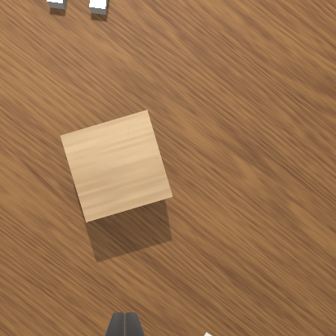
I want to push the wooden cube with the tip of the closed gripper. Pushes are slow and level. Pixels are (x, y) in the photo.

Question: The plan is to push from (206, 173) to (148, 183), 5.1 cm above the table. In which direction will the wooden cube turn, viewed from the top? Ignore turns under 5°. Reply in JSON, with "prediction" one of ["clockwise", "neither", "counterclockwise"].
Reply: {"prediction": "clockwise"}
